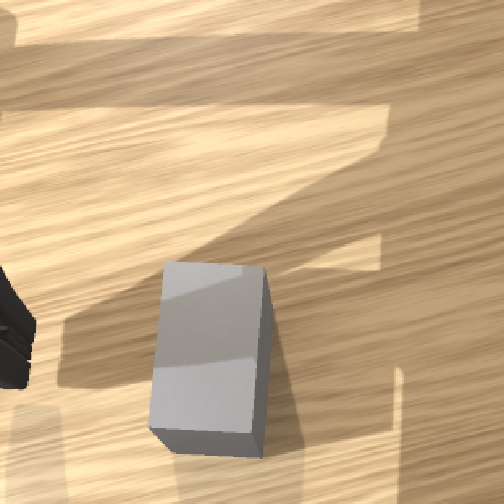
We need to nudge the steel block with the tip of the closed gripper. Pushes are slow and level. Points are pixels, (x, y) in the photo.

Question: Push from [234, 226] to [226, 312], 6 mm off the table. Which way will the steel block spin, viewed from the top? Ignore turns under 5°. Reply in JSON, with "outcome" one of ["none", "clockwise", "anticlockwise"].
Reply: {"outcome": "none"}
